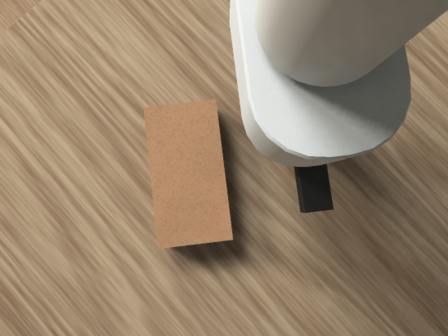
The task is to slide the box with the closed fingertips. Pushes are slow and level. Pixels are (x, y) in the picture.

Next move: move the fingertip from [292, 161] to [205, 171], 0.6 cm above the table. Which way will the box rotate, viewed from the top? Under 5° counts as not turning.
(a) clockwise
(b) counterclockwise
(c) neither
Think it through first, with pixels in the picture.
In the picture, it goes mostly left.
The center of mass is at [189, 173].
The push's line passes through the center of mass.
Pushing left, through the center of mass, slides it with almost no turn.
Answer: c
